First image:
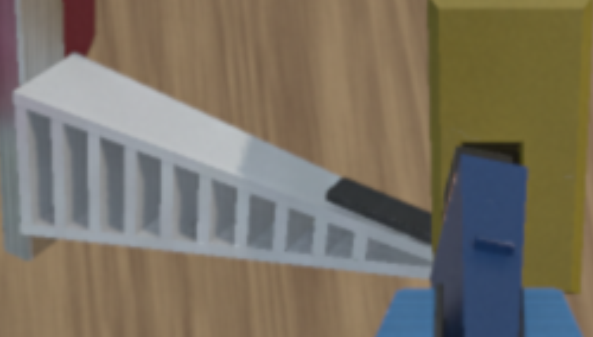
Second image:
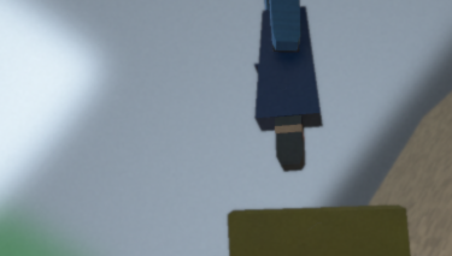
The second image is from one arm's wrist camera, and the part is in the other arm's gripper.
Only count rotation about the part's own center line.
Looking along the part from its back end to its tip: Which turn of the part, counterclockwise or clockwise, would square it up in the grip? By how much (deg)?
13° counterclockwise
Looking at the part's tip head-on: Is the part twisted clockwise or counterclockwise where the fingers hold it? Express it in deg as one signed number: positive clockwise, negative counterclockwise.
-13
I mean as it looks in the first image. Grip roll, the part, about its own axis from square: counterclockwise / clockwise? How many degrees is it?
13° clockwise
